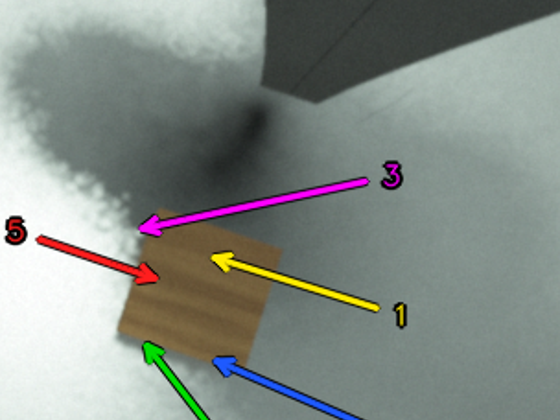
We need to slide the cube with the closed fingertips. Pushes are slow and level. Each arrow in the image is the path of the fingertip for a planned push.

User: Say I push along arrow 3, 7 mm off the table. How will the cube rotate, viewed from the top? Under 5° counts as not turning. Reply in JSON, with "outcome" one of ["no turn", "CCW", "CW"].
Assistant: {"outcome": "CCW"}

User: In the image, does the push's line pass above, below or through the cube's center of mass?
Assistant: Above it

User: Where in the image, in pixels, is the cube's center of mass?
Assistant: [194, 292]
